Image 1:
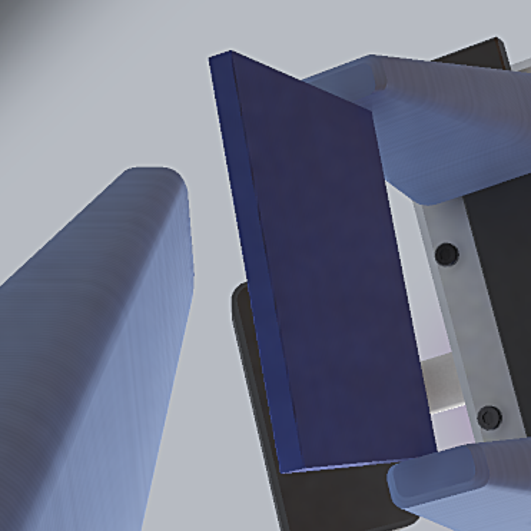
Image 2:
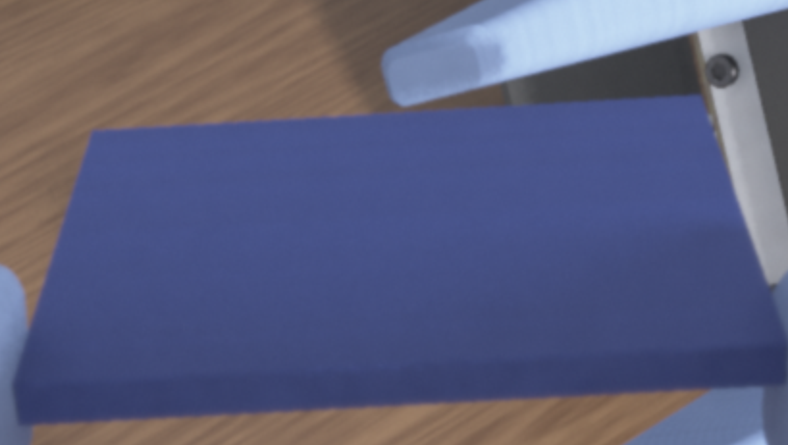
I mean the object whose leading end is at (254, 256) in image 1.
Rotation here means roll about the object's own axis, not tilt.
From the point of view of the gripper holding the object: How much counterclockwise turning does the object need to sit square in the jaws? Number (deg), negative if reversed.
-4
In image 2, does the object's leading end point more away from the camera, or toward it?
Away
